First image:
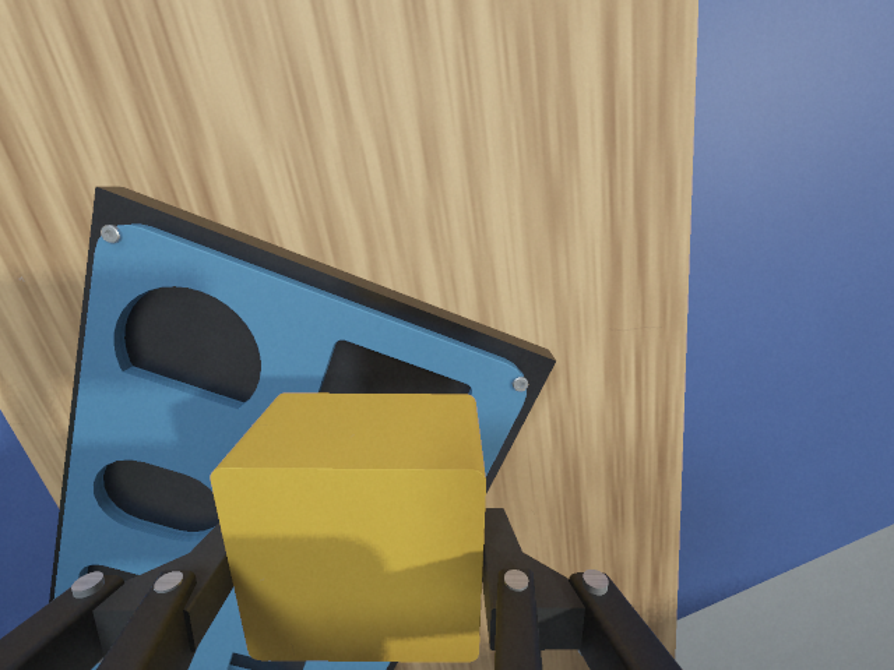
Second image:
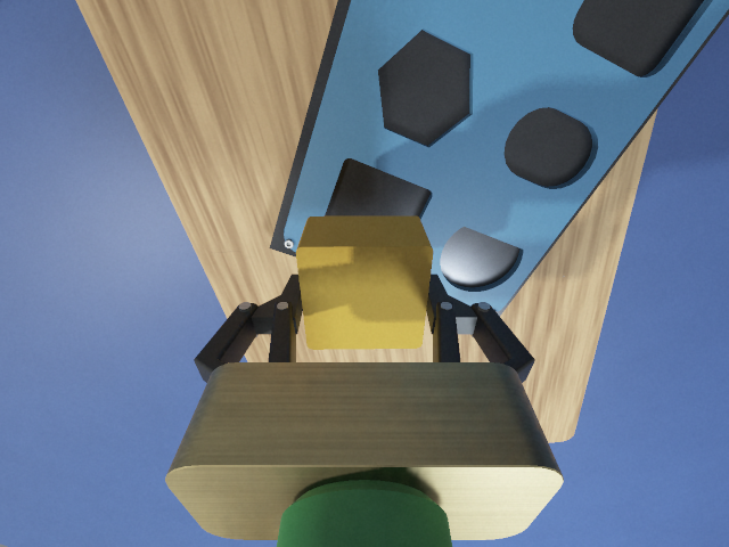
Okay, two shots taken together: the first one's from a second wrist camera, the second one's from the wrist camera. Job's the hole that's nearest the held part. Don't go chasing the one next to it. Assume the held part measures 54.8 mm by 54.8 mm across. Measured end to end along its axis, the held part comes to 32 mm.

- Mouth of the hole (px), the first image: [383, 422]
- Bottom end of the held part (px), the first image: [380, 477]
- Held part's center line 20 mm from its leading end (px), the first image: [367, 530]
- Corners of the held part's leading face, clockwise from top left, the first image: [274, 392], [476, 394], [471, 551], [297, 549]
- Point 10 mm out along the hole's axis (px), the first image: [379, 436]
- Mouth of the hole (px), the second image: [372, 217]
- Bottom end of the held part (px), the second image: [363, 265]
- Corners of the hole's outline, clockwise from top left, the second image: [345, 156], [434, 192], [395, 268], [315, 240]
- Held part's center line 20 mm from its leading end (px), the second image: [364, 287]
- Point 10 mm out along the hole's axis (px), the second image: [373, 223]
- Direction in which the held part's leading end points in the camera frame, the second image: [-0.02, -0.52, 0.85]
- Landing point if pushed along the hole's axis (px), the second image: [363, 230]
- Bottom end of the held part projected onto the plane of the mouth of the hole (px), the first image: [396, 402]

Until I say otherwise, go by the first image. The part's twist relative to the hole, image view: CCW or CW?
CCW

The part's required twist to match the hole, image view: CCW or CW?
CW

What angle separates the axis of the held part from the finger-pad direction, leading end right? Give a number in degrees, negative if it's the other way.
0.9

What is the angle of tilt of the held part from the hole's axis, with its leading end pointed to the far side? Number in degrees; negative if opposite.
0.2

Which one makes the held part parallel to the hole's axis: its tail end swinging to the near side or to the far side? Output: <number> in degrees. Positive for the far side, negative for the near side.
0.2

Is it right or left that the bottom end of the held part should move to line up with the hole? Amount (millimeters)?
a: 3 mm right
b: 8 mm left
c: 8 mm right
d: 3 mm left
d

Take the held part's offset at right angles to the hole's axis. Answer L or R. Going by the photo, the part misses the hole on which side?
R

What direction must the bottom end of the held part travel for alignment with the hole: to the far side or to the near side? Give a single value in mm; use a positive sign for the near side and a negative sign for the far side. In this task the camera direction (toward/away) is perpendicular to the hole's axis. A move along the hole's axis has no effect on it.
-10

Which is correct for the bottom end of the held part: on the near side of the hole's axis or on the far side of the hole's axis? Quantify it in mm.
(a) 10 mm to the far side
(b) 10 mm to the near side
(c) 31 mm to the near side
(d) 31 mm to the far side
b

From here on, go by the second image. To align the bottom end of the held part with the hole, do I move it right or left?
Right

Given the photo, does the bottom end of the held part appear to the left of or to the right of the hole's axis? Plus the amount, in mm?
6 mm left
